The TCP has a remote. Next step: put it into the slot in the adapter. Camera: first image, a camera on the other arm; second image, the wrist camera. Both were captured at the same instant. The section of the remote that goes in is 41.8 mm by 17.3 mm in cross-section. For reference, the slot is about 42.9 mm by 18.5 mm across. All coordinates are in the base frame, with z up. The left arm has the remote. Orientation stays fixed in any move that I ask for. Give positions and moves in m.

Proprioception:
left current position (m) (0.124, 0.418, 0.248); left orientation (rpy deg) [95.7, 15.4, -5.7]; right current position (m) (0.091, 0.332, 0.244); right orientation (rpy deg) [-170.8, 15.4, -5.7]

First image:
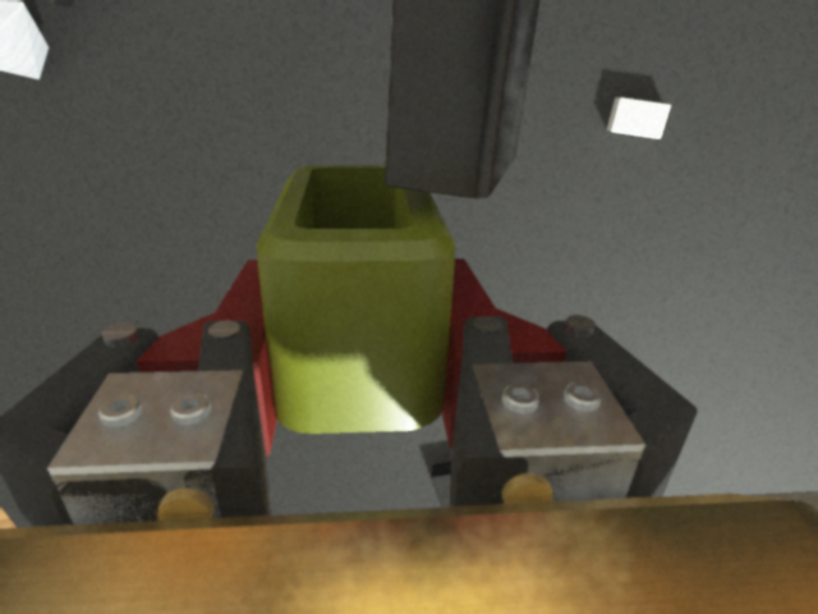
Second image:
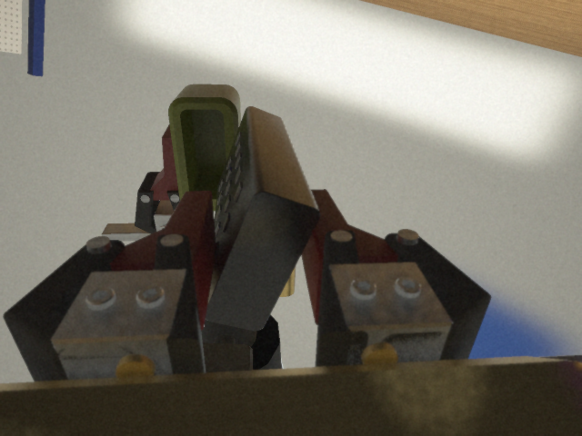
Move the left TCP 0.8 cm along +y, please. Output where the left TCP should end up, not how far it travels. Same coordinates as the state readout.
(0.124, 0.426, 0.248)
